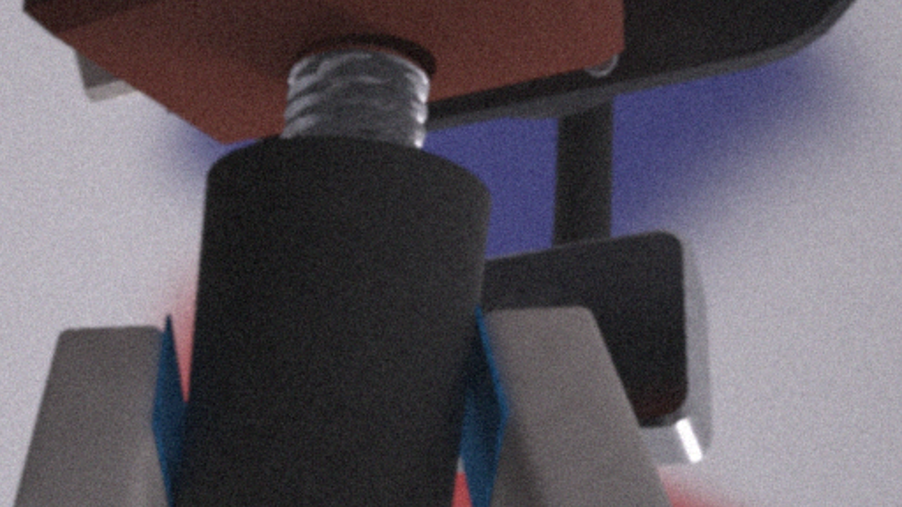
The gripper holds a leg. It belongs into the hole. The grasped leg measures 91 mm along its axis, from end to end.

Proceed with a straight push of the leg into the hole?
Not yet. Tilt the leg's rear end 5.2° right and 2.3° to the far side, pivoting on its tip. Then push it straight in.
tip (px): (359, 78)
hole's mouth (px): (360, 71)
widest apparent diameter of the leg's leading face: 130 px
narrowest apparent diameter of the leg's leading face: 65 px
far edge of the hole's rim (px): (360, 104)
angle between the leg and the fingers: 38.5°
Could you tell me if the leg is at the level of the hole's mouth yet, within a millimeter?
yes
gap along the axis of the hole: 0.9 mm
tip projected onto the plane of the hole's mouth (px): (359, 71)
